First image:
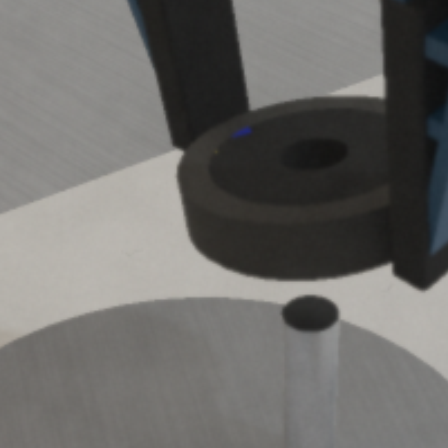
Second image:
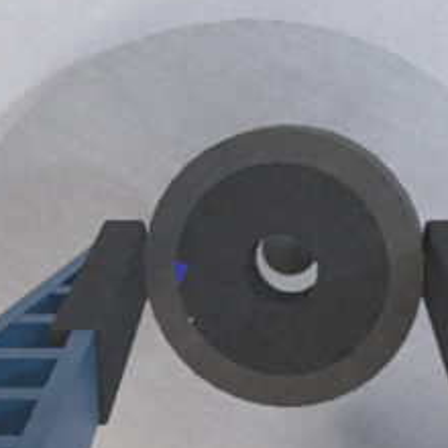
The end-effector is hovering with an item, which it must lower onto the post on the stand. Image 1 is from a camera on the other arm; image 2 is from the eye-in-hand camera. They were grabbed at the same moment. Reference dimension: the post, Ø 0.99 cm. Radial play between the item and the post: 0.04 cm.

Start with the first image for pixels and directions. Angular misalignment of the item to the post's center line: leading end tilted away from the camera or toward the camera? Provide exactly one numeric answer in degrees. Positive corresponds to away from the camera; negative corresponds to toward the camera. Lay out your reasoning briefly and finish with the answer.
Leading end at (319,212)
10 mm back along its center line: (313,151)
If it were straight, that would be at (320,154)
The difference has a component of 4.2 px away from the camera
At about 3.68 px/mm, that's 4.2 / 3.68 = 1.1 mm
Its tail end leans asin(1.1 / 10) = 6° that way, so its leading end points toward the camera
=> -6

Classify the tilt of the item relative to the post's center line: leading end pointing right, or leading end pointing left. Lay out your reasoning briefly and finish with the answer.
Leading end at (319,212)
10 mm back along its center line: (313,151)
If it were straight, that would be at (320,154)
The difference has a component of 7.7 px left
At about 6.64 px/mm, that's 7.7 / 6.64 = 1.2 mm
Its tail end leans asin(1.2 / 10) = 7° that way, so its leading end points right
=> Right

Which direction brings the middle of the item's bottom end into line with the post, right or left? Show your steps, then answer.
Leading end at (319,212), post at (310,313)
Gap along the axis ≈ 18.9 mm
Pushed straight on, it lands at (318,308)
Its miss has a component of 7.4 px right
Scale that way ≈ 5.87 px/mm
Offset = 7.4 / 5.87 = 1.3 mm
=> Left

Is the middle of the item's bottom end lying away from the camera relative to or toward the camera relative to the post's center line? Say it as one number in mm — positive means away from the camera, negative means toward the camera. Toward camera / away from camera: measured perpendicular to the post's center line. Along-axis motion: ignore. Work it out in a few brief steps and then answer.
Leading end at (319,212), post at (310,313)
Gap along the axis ≈ 18.9 mm
Pushed straight on, it lands at (318,308)
Its miss has a component of 5.4 px away from the camera
Scale that way ≈ 3.8 px/mm
Offset = 5.4 / 3.8 = 1.4 mm
=> 1.4
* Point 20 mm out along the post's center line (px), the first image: (311,211)
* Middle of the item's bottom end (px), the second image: (290,258)
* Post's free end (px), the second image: (290,248)
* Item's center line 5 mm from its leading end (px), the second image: (285,264)
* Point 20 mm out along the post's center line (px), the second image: (291,271)
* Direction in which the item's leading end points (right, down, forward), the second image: [0.16, -0.12, 0.98]
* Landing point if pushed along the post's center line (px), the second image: (289,237)
